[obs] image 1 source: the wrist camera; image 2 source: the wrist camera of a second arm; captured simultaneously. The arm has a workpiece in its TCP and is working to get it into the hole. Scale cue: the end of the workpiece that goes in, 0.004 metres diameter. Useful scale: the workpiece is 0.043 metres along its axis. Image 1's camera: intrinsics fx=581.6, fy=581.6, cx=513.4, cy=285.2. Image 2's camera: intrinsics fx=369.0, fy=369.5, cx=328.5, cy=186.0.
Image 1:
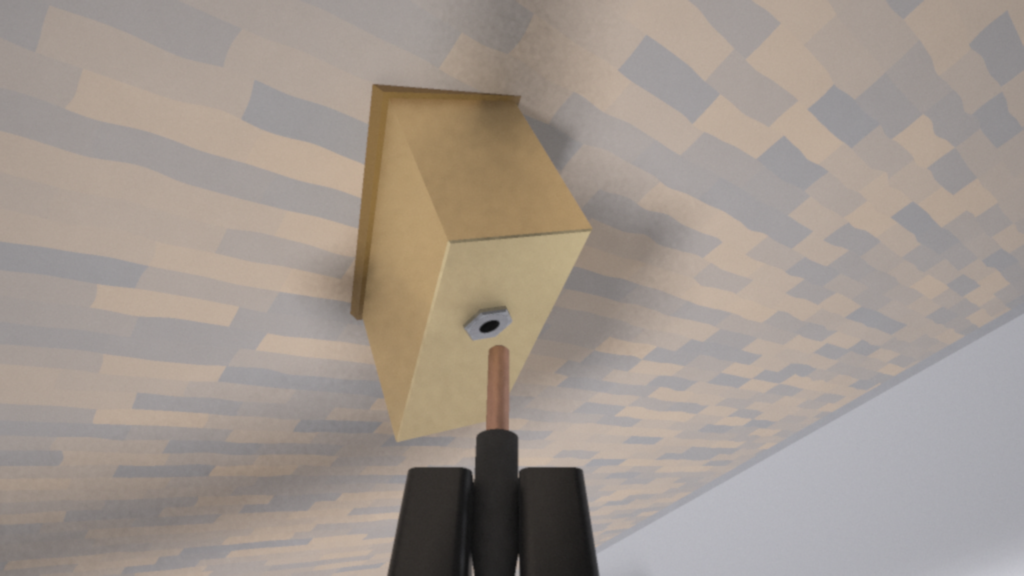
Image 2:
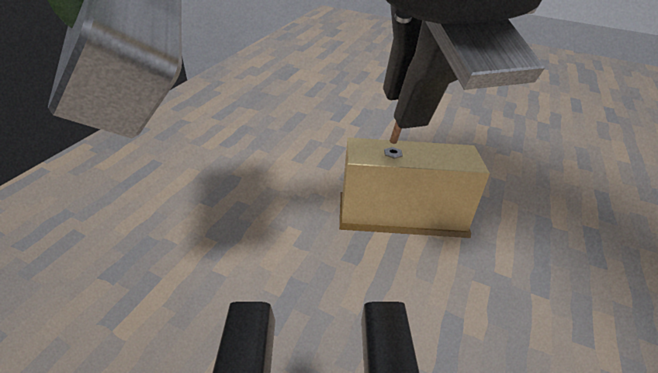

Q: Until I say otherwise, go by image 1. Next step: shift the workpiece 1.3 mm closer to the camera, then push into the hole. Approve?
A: No. That move goes the wrong way. Tilt the workpiece's rear end 20° right and 8° farther from the camera, pivoting on its tip. Move the workpiece 1.3 mm farther from the camera. Then slide it straight in.
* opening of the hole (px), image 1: (489,326)
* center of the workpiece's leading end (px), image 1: (499,348)
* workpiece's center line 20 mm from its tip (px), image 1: (497,449)
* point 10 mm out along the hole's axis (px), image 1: (507,368)
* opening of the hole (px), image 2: (393,151)
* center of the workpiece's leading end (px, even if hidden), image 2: (393,141)
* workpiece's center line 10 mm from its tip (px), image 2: (397,128)
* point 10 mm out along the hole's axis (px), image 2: (396,134)
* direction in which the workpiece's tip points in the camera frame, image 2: [-0.07, 0.53, 0.84]
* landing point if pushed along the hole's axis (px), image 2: (391,151)
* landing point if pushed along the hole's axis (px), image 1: (488,323)
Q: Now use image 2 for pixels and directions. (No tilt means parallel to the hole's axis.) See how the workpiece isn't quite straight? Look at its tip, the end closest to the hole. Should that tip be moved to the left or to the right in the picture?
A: Right
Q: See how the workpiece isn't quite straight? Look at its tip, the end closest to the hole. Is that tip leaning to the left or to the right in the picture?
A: Left
